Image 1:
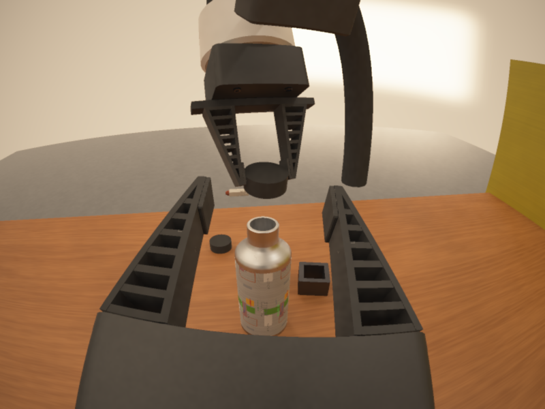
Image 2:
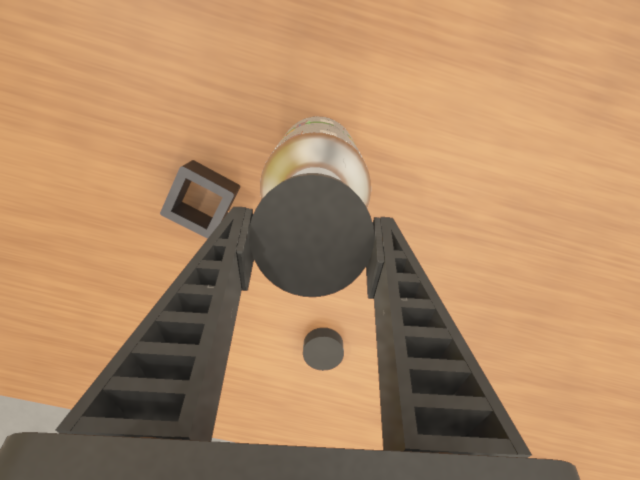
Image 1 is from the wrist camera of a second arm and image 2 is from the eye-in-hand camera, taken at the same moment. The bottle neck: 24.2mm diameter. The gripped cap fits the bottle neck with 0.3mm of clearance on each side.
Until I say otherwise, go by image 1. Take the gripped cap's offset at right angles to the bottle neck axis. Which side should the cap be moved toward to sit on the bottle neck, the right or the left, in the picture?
left

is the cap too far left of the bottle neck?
no

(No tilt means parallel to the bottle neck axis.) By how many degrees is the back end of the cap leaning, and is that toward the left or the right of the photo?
3°, toward the right.

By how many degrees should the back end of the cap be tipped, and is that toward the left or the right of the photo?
3°, toward the left.

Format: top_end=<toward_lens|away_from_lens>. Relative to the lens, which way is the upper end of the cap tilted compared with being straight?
top_end=toward_lens

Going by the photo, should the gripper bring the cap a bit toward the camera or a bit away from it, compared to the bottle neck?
A bit away from the camera, 4.1 mm.

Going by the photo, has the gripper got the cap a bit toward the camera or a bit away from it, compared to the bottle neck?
A bit toward the camera, 4.1 mm.
